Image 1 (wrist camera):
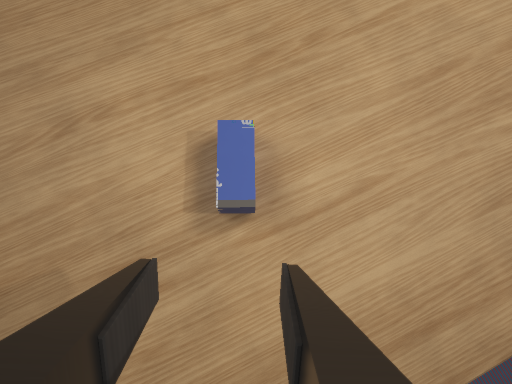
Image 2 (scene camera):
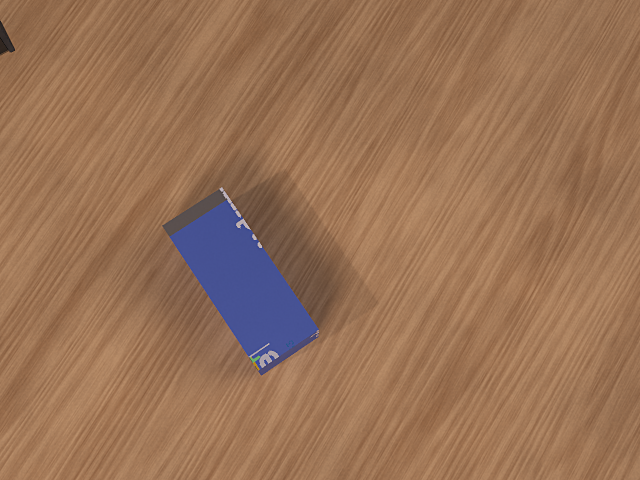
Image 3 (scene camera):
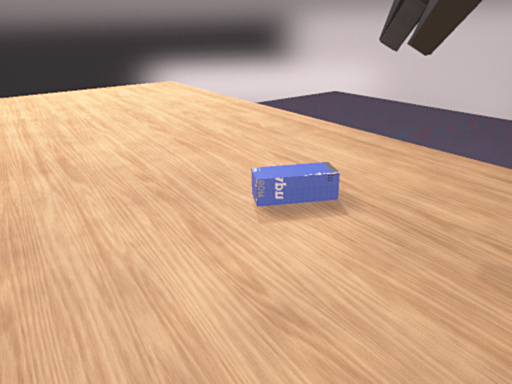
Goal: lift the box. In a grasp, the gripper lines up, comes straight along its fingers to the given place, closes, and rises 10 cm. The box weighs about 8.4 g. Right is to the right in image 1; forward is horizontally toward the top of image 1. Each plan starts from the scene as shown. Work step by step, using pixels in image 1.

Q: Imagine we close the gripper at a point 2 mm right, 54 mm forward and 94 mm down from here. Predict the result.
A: Open fingertips: (208, 192) and (268, 195)
Their height above the table: 11 mm
Way in: clear.
The fingers overlap it by 15 mm from their tips.
Width at the pads: 25 mm
Once gripped, the pads press on it head-on.
Weight: about 8.4 g
Center of mass: (236, 167)
The pads can hold that.
Answer: It's held firmly, and lifts cleanly.

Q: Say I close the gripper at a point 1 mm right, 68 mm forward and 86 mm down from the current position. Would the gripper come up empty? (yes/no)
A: Open fingertips: (206, 169) and (267, 171)
Their height above the table: 19 mm
Way in: clear.
The fingers overlap it by 8 mm from their tips.
Width at the pads: 25 mm
Once gripped, the pads press on it head-on.
Weight: about 8.4 g
Center of mass: (236, 167)
The pads can hold that.
Answer: no
